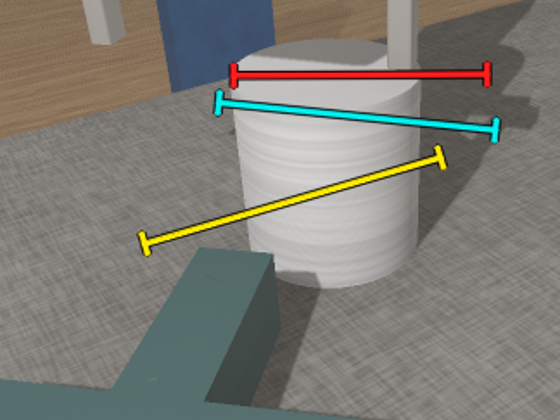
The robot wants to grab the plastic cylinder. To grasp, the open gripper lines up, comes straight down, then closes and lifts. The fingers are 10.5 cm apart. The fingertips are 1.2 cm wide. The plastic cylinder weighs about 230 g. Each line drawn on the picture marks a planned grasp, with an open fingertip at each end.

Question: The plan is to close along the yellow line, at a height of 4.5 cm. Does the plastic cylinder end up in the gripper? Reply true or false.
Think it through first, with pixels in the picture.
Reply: Open fingertips: (144, 243) and (440, 157)
Way in: clear.
The fingers overlap it by 2.6 cm from their tips.
They only catch its edge, so the first finger pushes it aside.
Answer: false
